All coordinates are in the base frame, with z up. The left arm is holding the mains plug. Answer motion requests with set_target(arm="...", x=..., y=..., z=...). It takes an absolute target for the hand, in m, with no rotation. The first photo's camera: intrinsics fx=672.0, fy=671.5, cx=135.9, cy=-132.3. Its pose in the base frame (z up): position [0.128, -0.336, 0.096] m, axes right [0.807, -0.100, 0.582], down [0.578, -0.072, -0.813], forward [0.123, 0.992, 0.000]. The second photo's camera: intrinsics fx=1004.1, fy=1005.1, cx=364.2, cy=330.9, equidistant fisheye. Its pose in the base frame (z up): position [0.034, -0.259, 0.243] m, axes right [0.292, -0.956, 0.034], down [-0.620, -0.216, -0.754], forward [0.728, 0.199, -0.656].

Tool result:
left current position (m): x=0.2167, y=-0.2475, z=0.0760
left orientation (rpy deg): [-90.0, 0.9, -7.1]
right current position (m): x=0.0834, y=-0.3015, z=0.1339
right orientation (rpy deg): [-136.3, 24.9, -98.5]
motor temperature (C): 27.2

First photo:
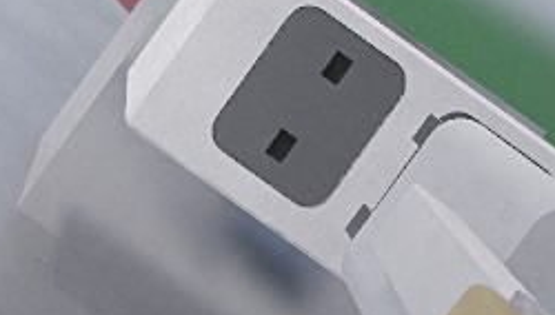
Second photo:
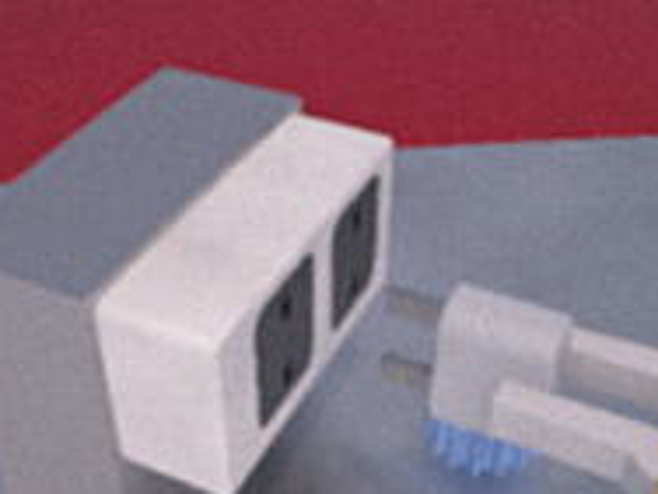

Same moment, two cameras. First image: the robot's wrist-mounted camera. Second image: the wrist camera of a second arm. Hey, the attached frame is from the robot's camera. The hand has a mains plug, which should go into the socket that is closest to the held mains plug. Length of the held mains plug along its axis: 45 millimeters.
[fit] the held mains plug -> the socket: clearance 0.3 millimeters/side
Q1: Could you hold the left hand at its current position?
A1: set_target(arm="left", x=0.2167, y=-0.2475, z=0.0760)

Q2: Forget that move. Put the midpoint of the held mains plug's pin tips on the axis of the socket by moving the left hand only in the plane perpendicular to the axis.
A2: set_target(arm="left", x=0.2042, y=-0.2460, z=0.0742)
